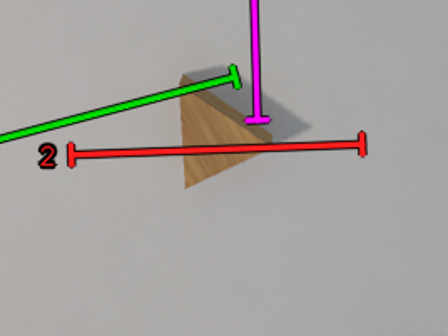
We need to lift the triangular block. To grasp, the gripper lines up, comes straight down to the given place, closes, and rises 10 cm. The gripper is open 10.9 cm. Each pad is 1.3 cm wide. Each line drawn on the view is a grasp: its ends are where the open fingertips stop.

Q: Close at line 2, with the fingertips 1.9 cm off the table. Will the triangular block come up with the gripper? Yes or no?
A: No
